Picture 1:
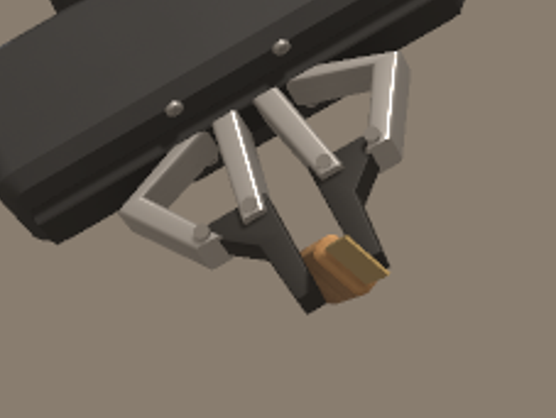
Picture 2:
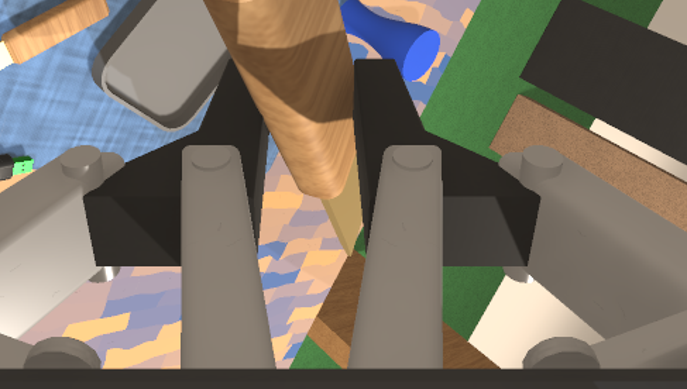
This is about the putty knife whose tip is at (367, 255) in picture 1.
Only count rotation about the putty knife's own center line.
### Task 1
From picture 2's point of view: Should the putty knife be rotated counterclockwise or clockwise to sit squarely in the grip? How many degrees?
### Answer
19.2 degrees counterclockwise
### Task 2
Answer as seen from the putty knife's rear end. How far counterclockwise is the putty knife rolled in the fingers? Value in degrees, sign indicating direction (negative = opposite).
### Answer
-19.2
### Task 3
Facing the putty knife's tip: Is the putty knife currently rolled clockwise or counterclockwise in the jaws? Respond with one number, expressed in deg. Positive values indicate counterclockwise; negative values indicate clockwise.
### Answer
19.2
